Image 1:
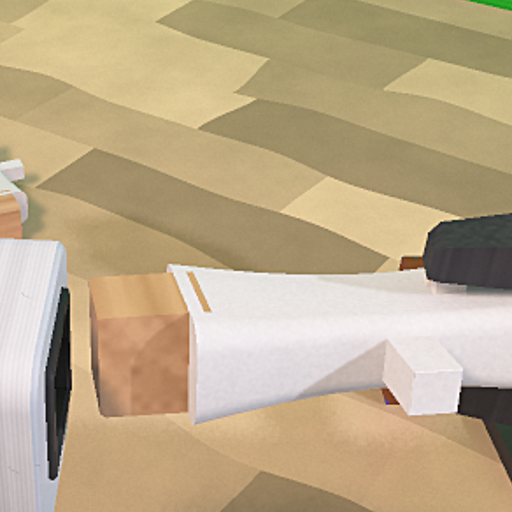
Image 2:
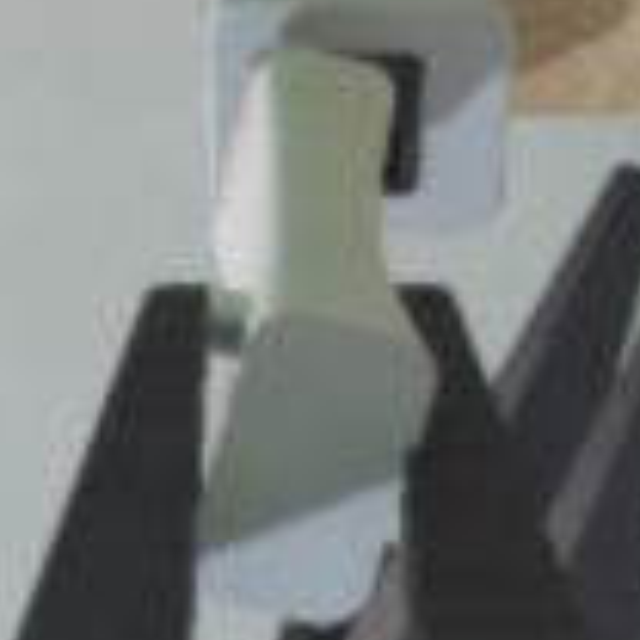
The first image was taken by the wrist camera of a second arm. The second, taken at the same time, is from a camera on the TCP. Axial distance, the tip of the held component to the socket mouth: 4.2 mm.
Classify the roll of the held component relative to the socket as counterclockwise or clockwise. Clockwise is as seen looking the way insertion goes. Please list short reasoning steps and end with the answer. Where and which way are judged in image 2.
Across its tip, its midline runs from (243, 108) to (360, 137)
Matched to the socket, that would run from (241, 123) to (362, 122)
So it's rolled about 15° clockwise
=> clockwise

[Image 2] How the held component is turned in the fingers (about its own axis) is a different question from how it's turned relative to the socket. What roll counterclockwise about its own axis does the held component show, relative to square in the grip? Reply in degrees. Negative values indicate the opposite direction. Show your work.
Across its tip, its midline runs from (243, 108) to (360, 137)
Square in the fingers, that would run from (241, 123) to (362, 122)
So it's rolled about 15° clockwise
=> -15

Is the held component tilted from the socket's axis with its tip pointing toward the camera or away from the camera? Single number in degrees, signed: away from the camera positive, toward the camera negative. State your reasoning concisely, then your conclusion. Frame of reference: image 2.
If it were straight, the held component would be seen about 34° from end-on
It's seen about 23° from end-on
Its rear end leans 34 - 23 = 11° toward the camera, so its tip points away from the camera
=> 11

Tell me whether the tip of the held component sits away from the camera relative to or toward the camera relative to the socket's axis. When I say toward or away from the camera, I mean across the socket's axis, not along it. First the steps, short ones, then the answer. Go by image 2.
Image 2: tip at (302, 122), socket at (337, 128)
Image 1: tip at (94, 346), socket at (63, 383)
Let g be the gap along the axis, d the offset away from image 2's camera, and s the offset to the right in image 2
s ≈ -4.2 mm
In image 2 it looks -0.8 mm out along the axis: 0.56 g + 0.83 d + 0.01 s = -0.8
In image 1 it looks 4.1 mm out along the axis: 0.99 g - 0.07 d + 0.07 s = 4.1
Solving: g = 4.2 mm, d = -3.7 mm
=> toward
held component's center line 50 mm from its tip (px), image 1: (438, 325)
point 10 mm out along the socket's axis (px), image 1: (132, 387)
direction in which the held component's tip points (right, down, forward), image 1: [-1.00, 0.06, -0.02]
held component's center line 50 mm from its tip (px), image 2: (306, 339)
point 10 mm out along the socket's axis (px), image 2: (339, 176)
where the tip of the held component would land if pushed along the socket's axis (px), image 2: (301, 103)
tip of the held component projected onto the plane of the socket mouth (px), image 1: (65, 344)
